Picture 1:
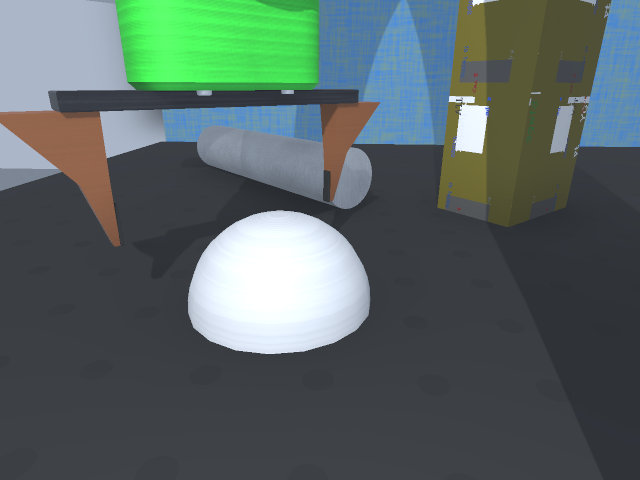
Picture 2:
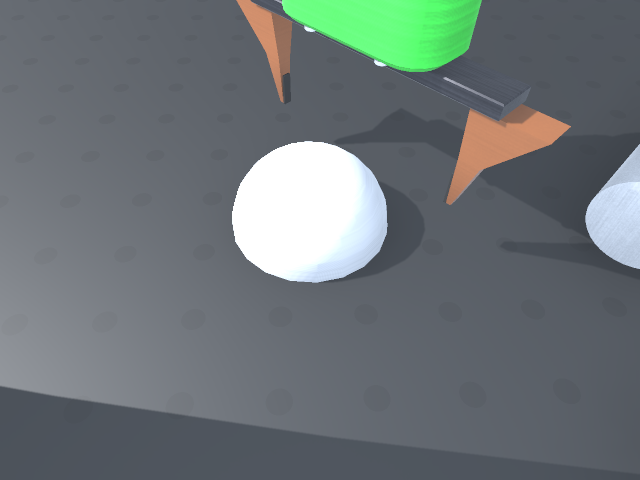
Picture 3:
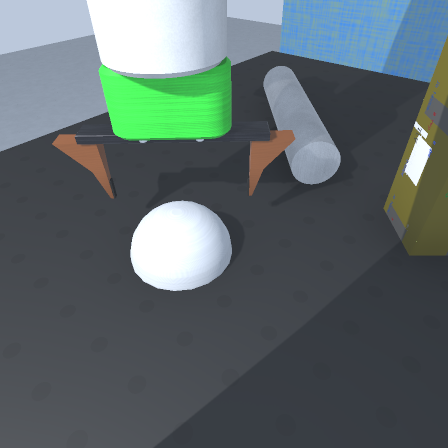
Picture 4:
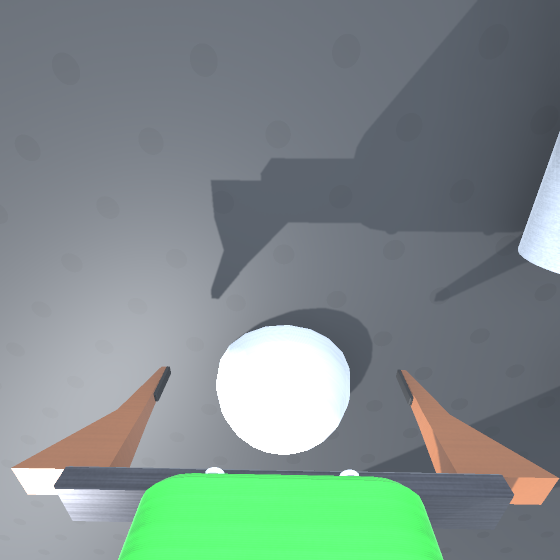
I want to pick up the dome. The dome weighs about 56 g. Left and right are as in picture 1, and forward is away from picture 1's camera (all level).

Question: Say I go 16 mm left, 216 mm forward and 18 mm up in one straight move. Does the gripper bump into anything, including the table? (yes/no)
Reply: yes
